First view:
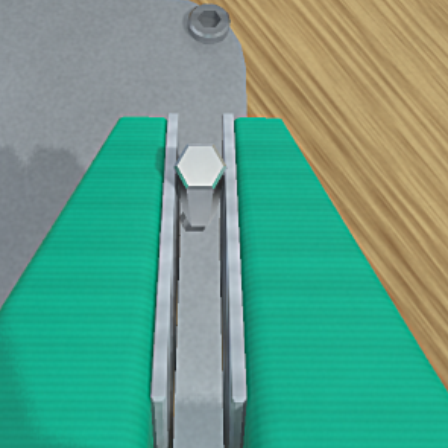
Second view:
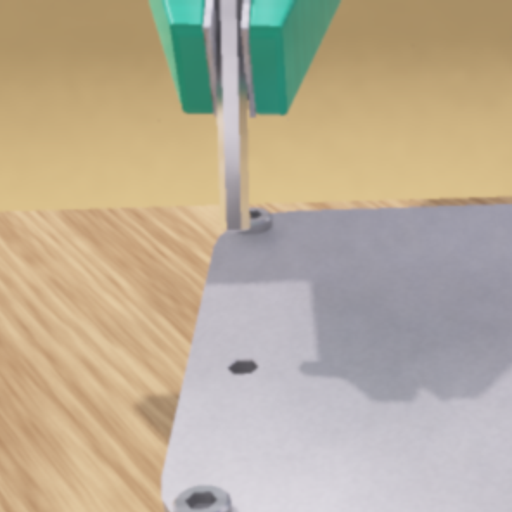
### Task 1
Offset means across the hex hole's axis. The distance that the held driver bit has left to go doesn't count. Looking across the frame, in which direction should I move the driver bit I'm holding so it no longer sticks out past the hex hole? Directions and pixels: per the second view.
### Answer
To the left.
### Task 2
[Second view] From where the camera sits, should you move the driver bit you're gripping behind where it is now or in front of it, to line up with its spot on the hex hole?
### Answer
In front
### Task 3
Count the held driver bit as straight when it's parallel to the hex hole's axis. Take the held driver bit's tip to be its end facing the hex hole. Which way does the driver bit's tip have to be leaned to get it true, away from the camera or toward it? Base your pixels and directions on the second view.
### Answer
Away
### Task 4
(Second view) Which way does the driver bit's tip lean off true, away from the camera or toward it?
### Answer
Toward
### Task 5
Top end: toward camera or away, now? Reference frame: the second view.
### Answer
away
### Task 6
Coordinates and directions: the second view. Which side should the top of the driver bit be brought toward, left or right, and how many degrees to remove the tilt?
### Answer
Left, 4.7°
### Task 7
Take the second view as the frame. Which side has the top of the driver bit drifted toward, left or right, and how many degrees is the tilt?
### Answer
Right, 4.7°
